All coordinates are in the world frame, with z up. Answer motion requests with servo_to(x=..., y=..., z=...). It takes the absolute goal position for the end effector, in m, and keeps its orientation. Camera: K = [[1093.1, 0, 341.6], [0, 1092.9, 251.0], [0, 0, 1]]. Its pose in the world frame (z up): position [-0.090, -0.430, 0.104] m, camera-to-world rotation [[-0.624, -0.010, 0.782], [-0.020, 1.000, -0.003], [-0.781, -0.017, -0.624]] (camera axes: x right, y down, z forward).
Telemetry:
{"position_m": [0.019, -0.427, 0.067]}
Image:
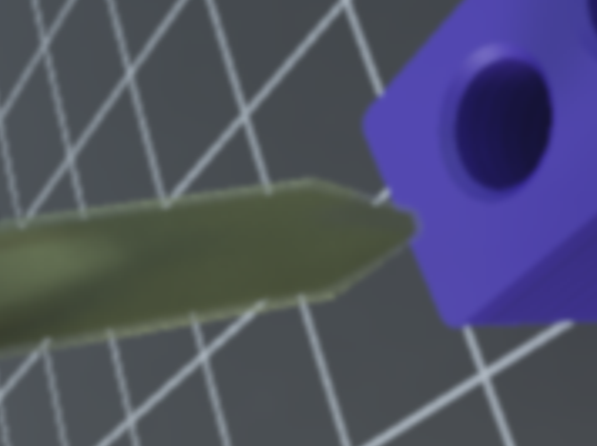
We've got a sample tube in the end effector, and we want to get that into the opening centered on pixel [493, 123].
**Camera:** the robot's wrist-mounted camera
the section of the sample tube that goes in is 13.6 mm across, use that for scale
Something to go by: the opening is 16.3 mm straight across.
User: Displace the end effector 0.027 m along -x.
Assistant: servo_to(x=-0.008, y=-0.427, z=0.067)
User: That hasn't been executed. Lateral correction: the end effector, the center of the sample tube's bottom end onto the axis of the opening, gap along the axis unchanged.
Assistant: servo_to(x=0.016, y=-0.439, z=0.067)
